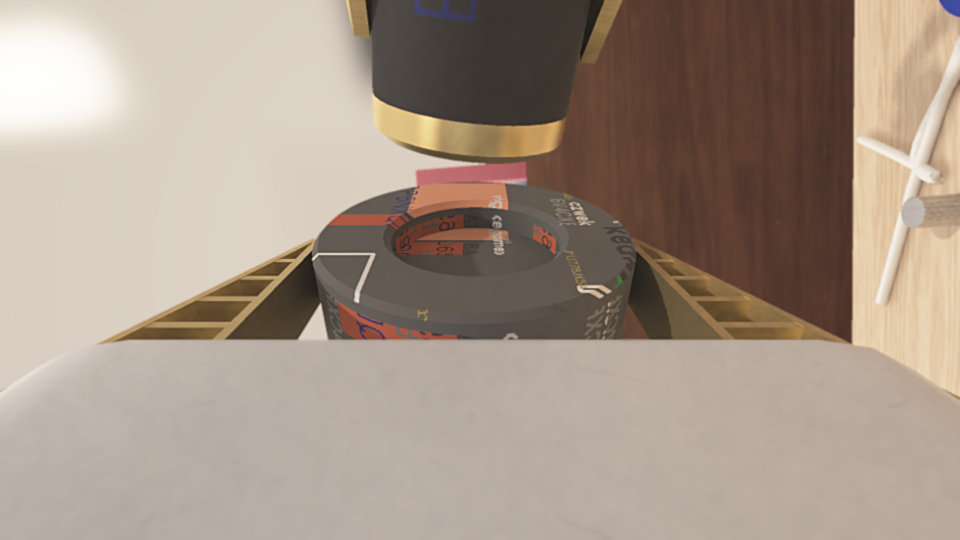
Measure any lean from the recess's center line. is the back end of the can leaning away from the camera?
no
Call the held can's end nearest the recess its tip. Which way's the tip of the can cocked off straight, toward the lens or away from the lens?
Away
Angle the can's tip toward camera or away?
toward
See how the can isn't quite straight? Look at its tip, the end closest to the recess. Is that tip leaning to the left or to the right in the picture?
Left
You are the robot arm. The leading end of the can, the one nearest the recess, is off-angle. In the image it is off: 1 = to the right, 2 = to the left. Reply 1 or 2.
2
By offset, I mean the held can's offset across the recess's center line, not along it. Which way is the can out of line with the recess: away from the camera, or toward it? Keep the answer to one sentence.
It is out of line toward the camera.
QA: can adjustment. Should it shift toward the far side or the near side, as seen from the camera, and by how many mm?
Far side, 1.8 mm
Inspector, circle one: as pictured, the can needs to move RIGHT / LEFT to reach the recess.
Right
